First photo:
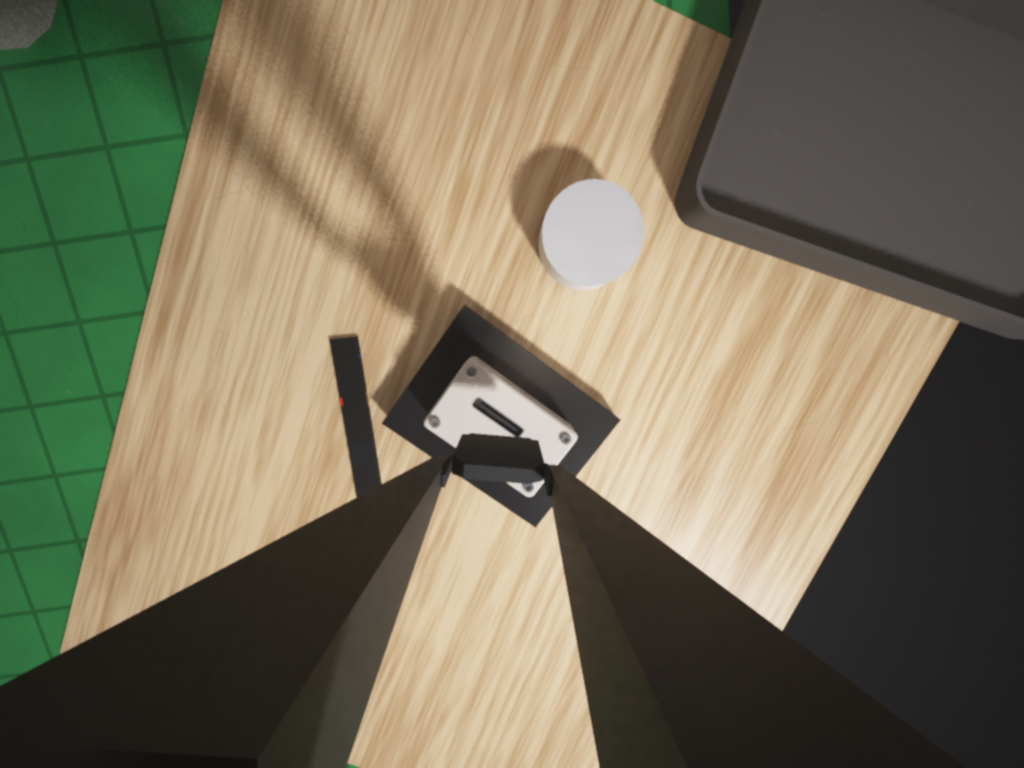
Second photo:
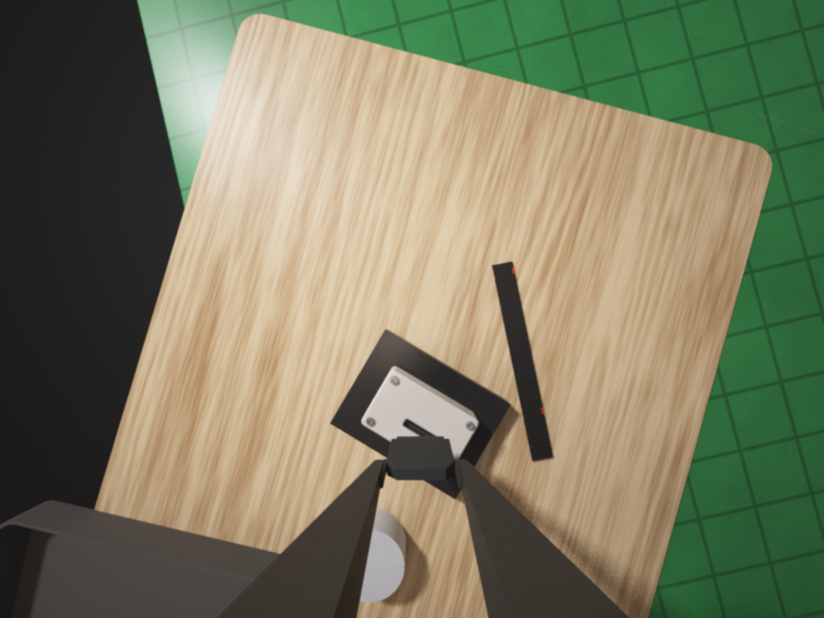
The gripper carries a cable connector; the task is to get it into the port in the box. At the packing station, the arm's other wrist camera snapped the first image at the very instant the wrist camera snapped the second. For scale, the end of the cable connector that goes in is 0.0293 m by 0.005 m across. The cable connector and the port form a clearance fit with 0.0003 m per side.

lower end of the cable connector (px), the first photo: (499, 440)
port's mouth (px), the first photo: (498, 417)
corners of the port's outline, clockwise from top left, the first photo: (477, 397), (524, 429), (518, 438), (471, 405)
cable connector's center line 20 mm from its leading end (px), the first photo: (498, 455)
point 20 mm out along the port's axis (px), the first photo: (497, 428)
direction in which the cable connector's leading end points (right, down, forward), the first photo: [-0.01, -0.15, 0.99]
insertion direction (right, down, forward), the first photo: [-0.01, -0.15, 0.99]
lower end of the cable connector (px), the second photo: (420, 439)
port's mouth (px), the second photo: (422, 432)
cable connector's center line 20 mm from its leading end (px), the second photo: (420, 455)
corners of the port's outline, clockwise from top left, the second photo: (406, 418), (443, 440), (439, 447), (402, 425)
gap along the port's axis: 23.2 mm
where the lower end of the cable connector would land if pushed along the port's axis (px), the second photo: (420, 425)
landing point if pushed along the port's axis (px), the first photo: (500, 426)

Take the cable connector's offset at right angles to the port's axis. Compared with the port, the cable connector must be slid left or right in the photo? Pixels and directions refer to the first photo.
Left

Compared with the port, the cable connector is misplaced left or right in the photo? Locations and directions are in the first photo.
Right

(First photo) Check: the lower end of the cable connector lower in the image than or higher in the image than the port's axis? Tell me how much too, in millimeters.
lower, 4.9 mm

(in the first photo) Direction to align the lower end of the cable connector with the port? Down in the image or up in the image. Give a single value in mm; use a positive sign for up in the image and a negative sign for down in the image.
+4.9

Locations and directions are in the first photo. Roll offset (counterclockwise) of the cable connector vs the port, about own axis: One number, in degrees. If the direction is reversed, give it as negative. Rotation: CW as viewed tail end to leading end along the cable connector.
+31.0
